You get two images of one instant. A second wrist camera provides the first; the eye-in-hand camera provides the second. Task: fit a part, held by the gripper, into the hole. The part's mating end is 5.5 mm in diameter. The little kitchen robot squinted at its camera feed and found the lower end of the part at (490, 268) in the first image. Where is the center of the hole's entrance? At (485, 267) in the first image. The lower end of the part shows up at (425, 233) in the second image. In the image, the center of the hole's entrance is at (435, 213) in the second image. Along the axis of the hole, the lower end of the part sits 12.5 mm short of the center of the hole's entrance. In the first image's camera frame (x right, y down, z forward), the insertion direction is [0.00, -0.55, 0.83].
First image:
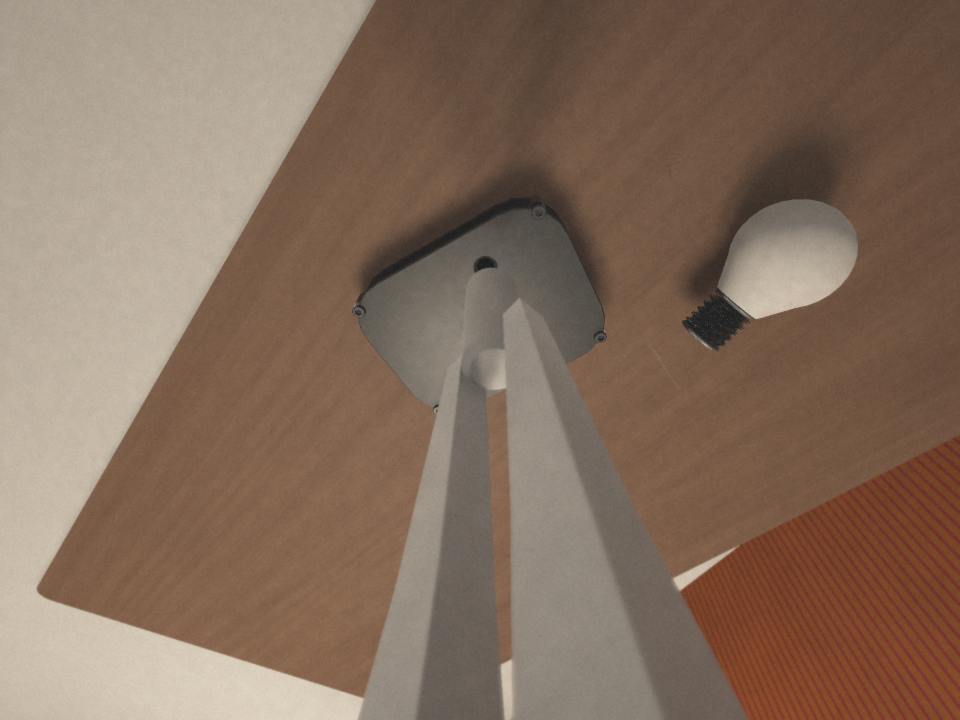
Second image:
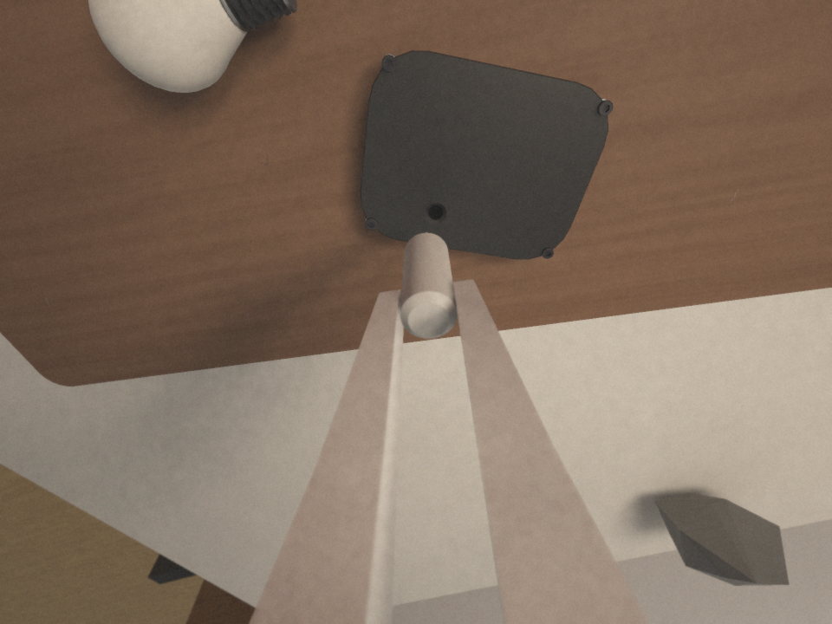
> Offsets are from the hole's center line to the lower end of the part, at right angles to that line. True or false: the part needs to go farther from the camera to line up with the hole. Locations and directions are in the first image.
True
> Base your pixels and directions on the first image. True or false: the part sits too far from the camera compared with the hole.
False
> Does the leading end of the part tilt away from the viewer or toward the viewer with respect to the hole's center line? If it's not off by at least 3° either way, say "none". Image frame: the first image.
none
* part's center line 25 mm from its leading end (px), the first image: (491, 304)
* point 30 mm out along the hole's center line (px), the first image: (486, 307)
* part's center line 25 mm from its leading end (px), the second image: (426, 264)
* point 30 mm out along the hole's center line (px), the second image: (439, 246)
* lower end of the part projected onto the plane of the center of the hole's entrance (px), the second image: (424, 220)
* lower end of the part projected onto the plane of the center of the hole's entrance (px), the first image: (489, 254)
